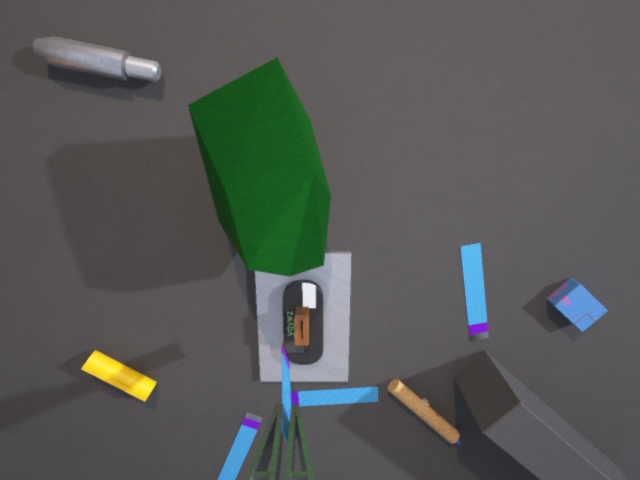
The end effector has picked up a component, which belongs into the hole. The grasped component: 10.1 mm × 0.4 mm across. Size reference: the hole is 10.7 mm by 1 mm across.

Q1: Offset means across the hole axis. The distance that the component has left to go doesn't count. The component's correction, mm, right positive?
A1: 7 mm
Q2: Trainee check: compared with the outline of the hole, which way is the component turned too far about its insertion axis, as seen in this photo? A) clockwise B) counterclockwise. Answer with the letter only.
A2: B
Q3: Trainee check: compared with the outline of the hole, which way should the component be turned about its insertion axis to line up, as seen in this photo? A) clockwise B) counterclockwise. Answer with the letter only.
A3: A
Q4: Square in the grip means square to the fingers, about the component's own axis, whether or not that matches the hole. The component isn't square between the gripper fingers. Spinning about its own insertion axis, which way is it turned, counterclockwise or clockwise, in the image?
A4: counterclockwise
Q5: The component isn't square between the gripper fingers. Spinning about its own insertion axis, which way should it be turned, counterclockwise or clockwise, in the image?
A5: clockwise
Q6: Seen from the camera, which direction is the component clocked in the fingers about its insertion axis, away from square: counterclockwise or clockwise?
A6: counterclockwise
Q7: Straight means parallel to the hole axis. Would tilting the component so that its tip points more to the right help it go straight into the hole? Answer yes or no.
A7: yes
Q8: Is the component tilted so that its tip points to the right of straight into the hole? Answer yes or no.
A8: no
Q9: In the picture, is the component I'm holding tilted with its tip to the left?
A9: Yes
